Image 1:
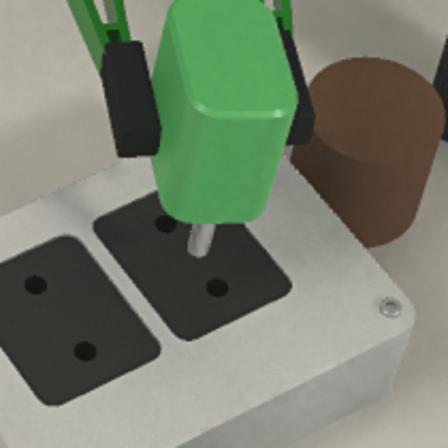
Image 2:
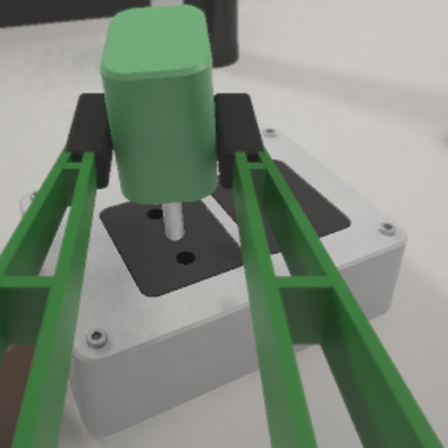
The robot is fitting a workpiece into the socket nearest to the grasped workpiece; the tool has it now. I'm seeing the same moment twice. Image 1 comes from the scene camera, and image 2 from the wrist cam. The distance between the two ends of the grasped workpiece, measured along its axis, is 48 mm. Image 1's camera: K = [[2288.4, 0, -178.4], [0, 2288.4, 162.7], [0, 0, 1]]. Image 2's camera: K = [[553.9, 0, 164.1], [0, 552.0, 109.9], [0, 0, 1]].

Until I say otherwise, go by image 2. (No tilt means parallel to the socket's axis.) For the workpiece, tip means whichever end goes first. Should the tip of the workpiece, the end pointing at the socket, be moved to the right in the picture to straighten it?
No
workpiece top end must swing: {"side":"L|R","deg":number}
{"side":"R","deg":4}
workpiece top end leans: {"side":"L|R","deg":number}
{"side":"L","deg":4}
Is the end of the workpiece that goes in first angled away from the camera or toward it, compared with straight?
away
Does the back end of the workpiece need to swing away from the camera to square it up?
Yes
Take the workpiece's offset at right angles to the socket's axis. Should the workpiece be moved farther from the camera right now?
Yes
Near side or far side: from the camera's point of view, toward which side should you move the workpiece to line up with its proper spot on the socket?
Far side
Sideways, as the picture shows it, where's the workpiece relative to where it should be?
Too far right
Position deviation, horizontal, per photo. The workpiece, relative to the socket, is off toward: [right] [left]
Right
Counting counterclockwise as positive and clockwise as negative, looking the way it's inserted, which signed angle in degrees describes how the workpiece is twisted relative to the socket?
-25°
